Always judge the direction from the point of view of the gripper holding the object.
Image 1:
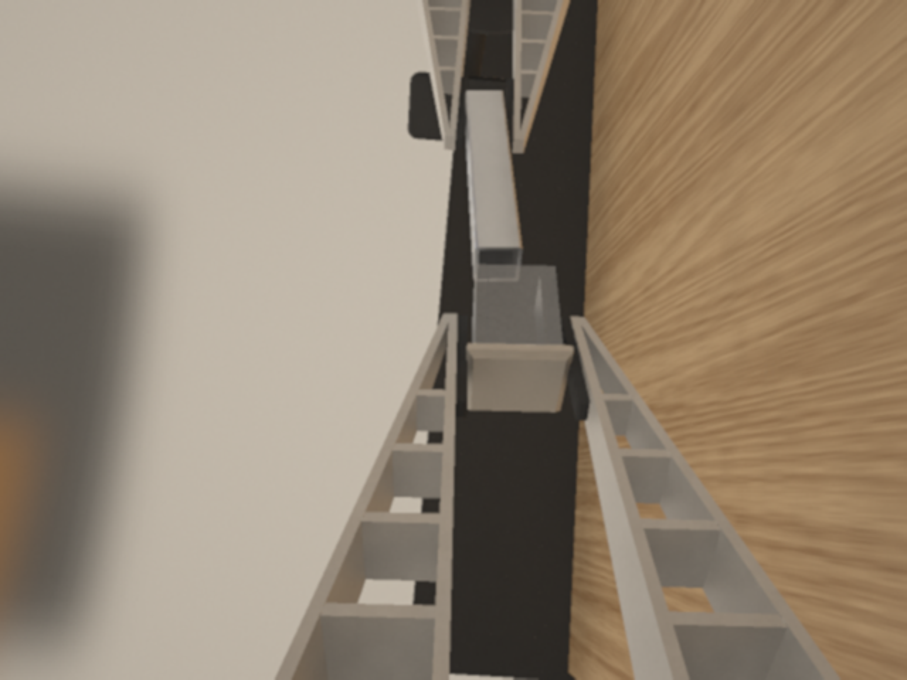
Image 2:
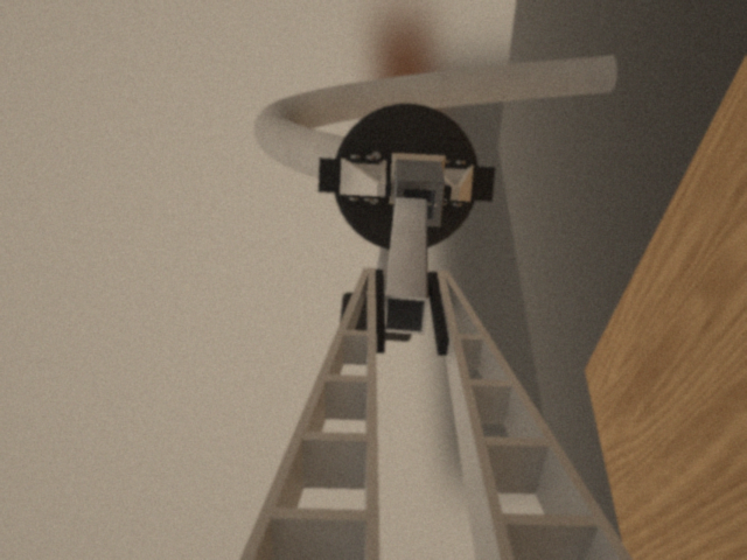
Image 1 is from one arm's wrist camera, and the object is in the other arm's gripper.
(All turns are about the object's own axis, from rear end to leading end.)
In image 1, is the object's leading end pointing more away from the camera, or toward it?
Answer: toward
